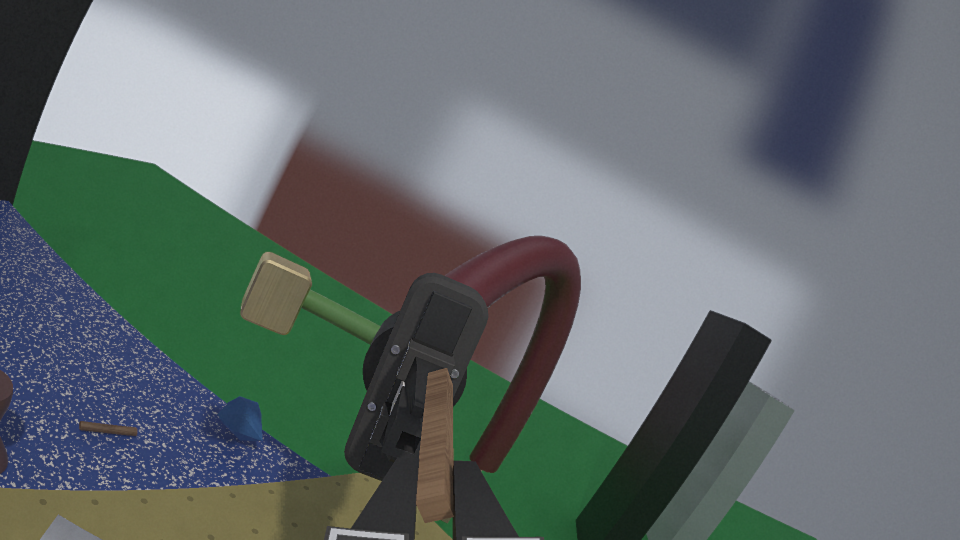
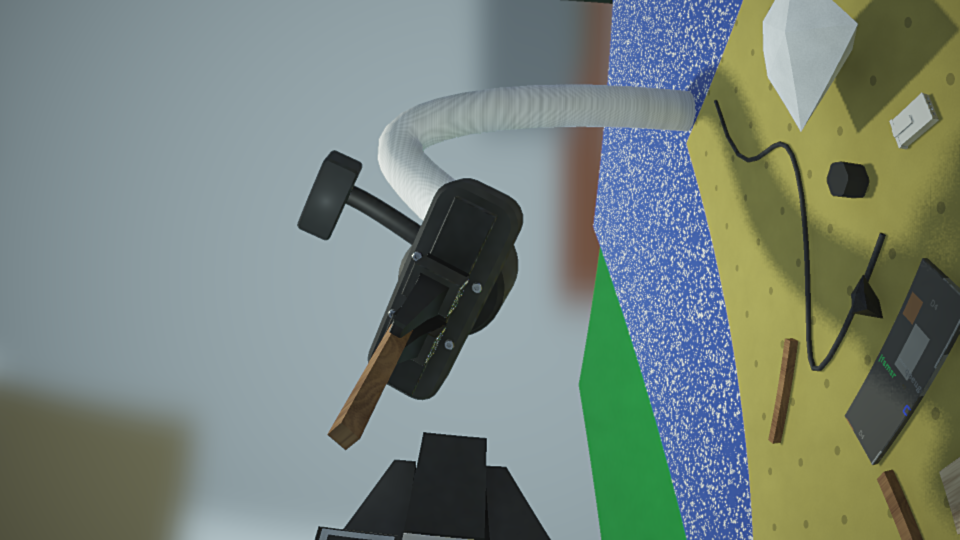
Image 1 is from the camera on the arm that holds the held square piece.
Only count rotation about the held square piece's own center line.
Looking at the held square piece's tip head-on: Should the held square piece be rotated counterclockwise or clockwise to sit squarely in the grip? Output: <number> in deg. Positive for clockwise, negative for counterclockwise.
-21
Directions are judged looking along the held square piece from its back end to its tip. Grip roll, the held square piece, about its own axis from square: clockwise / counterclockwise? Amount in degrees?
21 deg counterclockwise
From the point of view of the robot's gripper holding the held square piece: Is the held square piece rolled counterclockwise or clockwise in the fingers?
Counterclockwise
